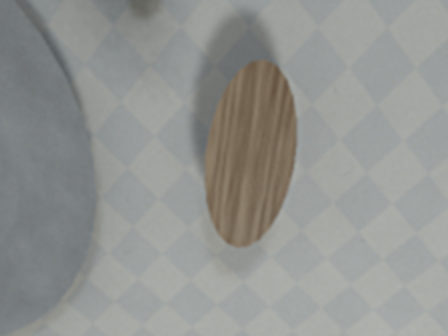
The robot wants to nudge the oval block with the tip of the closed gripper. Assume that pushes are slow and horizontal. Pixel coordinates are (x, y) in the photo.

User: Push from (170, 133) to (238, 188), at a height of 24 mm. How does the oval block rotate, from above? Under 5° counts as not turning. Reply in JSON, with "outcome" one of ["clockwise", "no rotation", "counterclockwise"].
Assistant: {"outcome": "counterclockwise"}
